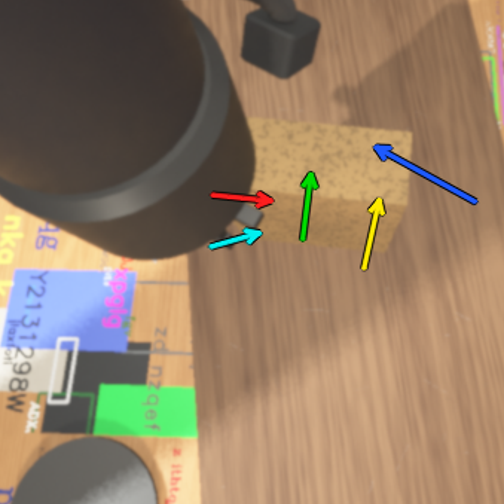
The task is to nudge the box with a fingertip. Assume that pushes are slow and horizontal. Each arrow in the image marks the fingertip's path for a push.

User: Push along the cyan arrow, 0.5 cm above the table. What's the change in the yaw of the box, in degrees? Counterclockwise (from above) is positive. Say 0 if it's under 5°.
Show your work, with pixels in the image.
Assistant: The push goes from (211, 246) to (258, 233).
In the image, it goes mostly right.
The center of mass is at (315, 193). Projected to the push's height, it's at (317, 216).
The push's line passes through the center of mass.
Pushing right, through the center of mass, slides it with almost no turn.
Answer: 0
